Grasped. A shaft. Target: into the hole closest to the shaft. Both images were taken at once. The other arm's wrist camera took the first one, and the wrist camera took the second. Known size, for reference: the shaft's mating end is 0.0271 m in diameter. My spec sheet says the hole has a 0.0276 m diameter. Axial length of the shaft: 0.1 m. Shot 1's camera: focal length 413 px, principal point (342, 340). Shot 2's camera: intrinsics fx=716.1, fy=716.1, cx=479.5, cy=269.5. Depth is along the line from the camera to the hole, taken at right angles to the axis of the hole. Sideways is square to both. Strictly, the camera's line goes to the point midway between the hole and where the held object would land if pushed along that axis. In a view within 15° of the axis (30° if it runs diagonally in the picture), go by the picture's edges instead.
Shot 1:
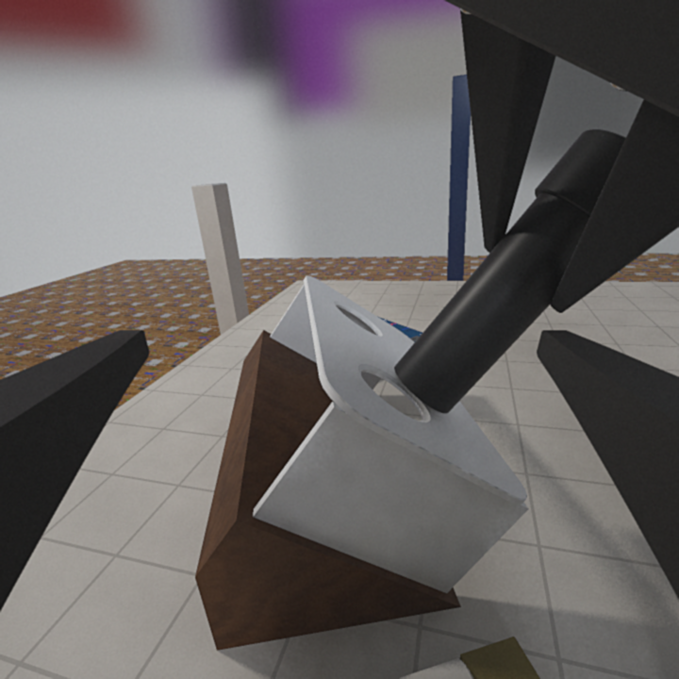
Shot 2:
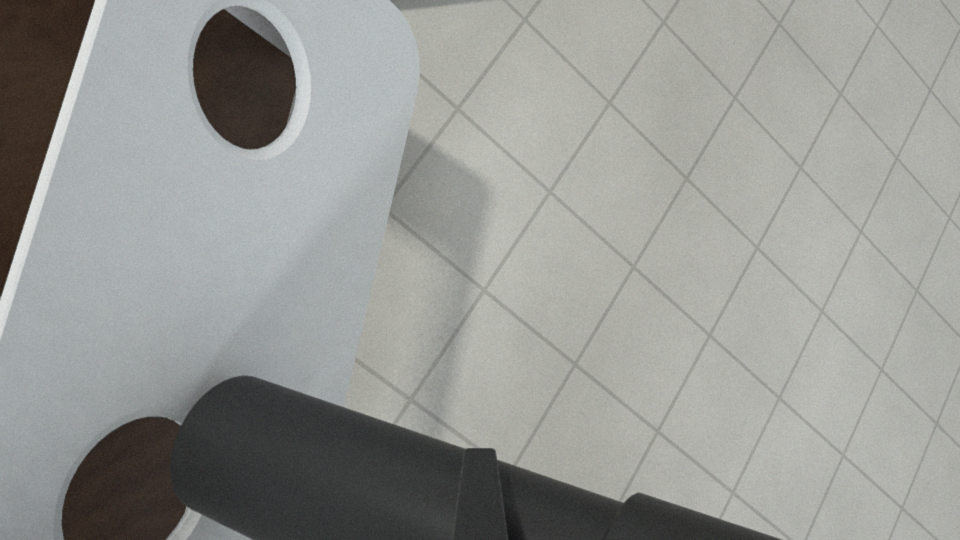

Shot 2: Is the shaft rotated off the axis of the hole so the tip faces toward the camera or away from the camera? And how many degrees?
toward, 2 degrees

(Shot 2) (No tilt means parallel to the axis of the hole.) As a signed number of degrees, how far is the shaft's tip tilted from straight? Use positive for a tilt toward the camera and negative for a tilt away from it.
+2°

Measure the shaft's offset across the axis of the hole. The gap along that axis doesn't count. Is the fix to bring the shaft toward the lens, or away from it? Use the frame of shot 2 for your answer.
Toward the lens, 11 mm.

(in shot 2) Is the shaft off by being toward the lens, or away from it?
Away from the lens, 11 mm.

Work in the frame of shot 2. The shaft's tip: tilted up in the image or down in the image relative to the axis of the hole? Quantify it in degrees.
up, 3 degrees
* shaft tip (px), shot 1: (421, 388)
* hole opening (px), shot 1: (394, 391)
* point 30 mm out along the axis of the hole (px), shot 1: (446, 324)
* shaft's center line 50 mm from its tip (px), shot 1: (512, 286)
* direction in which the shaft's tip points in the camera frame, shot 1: [-0.58, 0.75, 0.30]
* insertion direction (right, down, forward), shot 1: [-0.56, 0.79, 0.25]
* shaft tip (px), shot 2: (229, 443)
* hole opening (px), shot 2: (141, 494)
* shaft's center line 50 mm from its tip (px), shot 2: (443, 531)
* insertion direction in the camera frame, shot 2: [-0.87, -0.10, 0.48]
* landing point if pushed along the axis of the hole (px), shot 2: (217, 439)
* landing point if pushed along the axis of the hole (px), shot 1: (416, 394)
